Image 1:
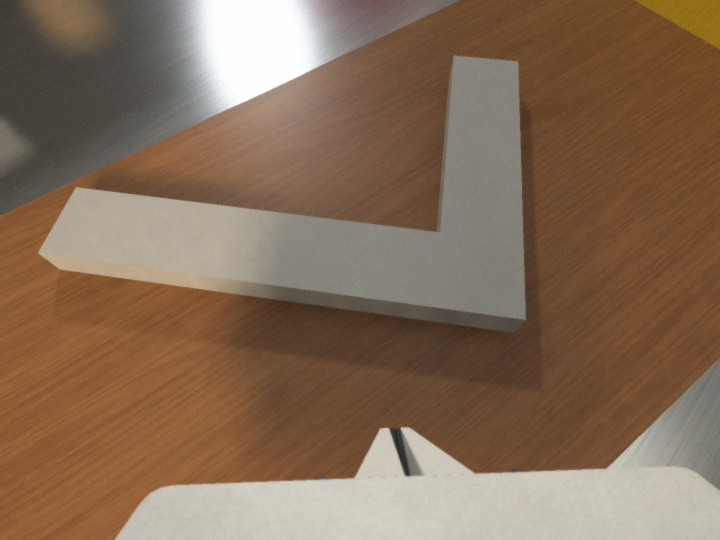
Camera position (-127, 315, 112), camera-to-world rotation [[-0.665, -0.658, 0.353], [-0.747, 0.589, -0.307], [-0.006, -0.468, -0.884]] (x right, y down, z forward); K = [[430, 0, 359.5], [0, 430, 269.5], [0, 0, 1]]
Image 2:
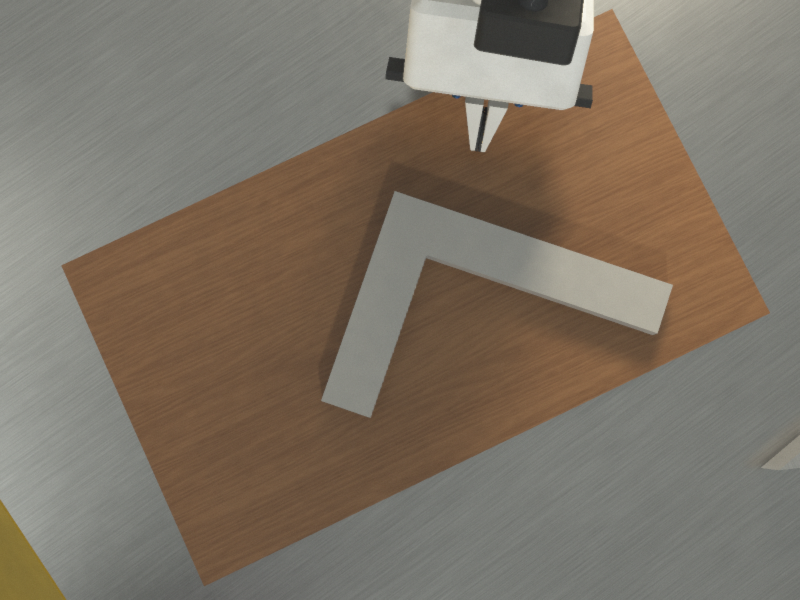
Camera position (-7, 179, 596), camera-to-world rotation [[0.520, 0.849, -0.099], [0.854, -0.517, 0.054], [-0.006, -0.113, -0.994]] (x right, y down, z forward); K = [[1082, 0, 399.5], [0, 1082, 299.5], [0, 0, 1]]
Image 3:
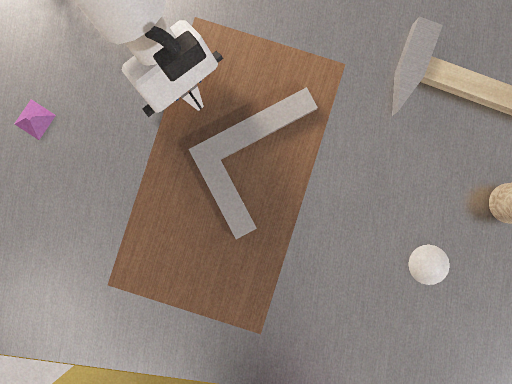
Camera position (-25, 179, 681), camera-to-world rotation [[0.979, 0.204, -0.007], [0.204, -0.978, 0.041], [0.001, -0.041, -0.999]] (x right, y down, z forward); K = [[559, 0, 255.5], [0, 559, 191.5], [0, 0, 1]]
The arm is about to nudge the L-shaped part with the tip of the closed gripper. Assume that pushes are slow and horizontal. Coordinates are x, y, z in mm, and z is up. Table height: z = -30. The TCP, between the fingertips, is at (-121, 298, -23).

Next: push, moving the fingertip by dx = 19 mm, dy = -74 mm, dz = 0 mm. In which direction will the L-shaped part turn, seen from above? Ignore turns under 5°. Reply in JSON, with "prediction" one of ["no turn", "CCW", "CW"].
{"prediction": "CCW"}
